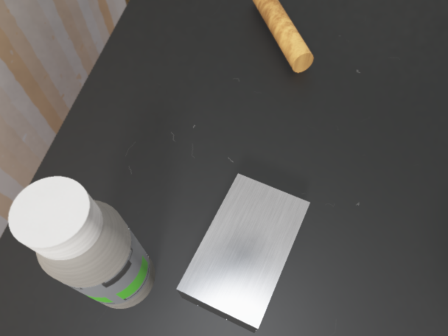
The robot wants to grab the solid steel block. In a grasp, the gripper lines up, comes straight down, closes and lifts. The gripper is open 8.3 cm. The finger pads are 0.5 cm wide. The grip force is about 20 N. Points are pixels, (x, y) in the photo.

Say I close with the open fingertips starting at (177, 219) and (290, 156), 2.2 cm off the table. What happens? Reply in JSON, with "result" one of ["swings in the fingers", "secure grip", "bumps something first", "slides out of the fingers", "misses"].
{"result": "slides out of the fingers"}
